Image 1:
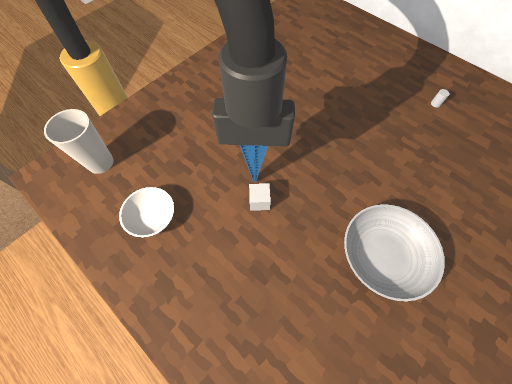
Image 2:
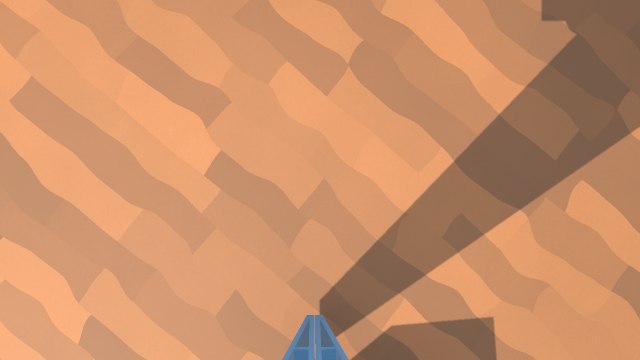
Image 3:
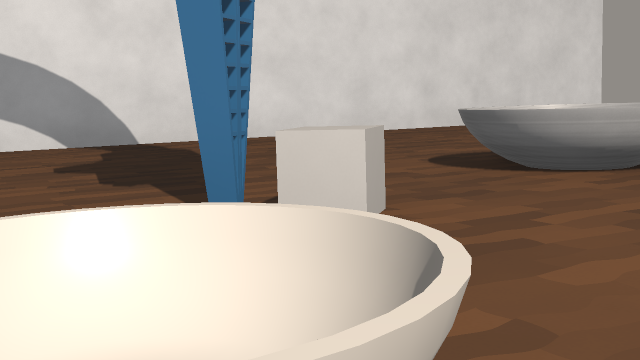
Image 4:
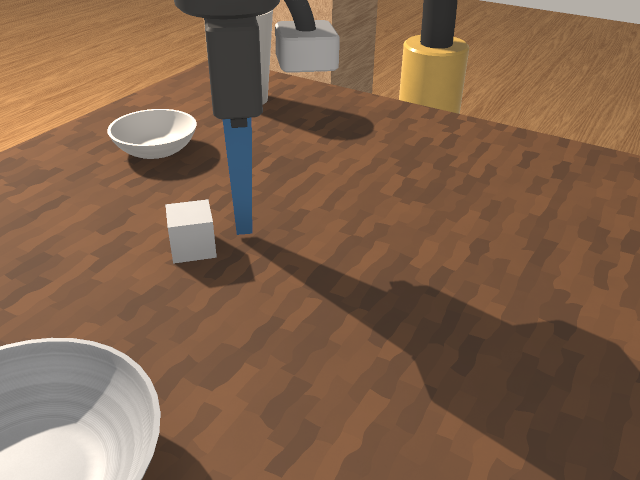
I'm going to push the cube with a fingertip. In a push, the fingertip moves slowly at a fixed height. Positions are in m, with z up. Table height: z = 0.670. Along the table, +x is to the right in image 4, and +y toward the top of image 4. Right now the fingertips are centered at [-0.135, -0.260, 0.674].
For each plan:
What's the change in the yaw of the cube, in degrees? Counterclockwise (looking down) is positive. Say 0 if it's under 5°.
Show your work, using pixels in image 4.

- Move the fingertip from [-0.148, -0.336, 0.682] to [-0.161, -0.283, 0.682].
Center of mass: [191, 230]
Path: [214, 284] to [207, 241]
Looking along the push, its line passes 0.011 m right of the center of mass.
Pushing on the right turns it counterclockwise.
Answer: 11
